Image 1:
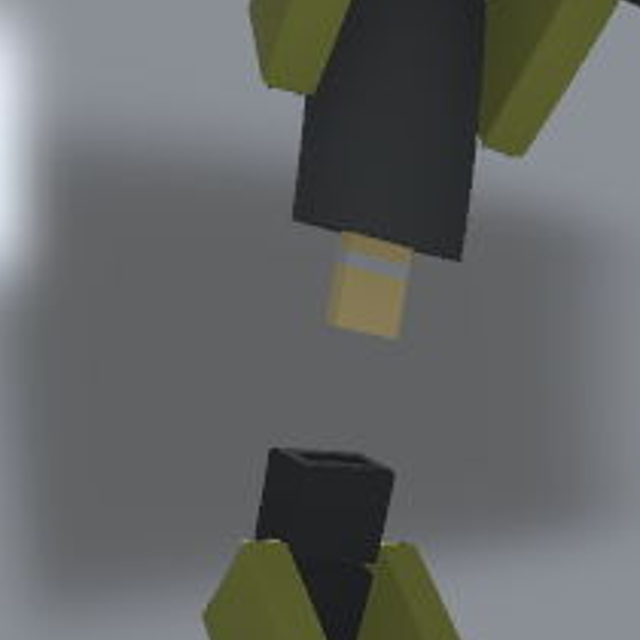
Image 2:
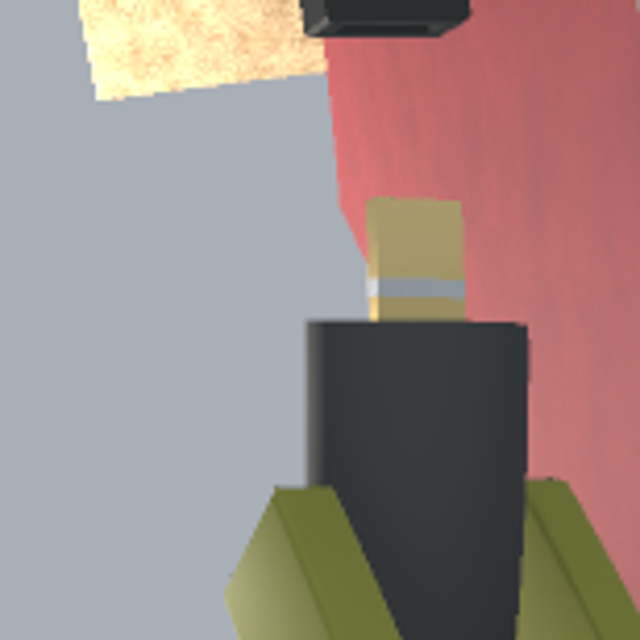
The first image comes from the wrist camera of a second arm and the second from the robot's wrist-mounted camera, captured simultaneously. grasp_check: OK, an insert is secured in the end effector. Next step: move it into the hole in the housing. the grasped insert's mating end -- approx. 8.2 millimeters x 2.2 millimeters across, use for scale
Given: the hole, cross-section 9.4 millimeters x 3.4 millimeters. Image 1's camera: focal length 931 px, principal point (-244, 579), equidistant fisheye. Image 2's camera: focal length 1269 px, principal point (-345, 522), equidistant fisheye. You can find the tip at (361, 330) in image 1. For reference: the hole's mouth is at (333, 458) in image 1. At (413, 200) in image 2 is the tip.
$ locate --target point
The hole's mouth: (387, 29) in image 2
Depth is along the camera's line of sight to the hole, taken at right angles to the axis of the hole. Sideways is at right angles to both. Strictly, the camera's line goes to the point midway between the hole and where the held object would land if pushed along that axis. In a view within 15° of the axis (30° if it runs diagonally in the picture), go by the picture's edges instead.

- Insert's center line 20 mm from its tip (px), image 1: (388, 148)
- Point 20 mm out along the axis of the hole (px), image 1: (358, 280)
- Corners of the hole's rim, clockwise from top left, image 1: (292, 451), (357, 456), (373, 464), (308, 460)
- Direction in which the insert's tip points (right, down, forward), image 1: [-0.06, 0.91, 0.42]
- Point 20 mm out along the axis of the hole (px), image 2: (413, 265)
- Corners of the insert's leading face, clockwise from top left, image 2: (367, 199), (377, 196), (459, 201), (448, 203)
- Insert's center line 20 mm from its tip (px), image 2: (417, 443)
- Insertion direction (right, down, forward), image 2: [-0.10, -0.98, -0.14]
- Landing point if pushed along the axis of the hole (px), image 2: (392, 25)
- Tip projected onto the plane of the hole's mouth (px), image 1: (341, 462)
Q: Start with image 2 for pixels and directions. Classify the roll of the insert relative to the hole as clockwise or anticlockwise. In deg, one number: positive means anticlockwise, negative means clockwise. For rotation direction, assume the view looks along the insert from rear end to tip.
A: -4.2
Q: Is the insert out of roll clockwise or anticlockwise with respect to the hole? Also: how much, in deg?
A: 4.2 degrees clockwise
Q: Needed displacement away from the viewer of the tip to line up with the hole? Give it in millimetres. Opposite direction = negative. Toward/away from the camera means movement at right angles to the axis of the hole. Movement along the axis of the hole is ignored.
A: 1.6
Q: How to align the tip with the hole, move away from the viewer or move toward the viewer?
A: Away
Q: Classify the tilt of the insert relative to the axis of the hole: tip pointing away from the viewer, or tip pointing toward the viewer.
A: Away
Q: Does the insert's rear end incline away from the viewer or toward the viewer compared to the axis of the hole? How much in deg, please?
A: 2.6 degrees toward
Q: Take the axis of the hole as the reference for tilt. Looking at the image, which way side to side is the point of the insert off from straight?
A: Right
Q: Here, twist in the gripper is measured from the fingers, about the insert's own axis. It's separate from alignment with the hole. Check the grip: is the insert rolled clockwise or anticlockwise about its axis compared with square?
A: Anticlockwise
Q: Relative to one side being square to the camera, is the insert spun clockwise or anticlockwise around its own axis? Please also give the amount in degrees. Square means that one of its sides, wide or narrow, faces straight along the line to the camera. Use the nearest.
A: 24.5 degrees clockwise
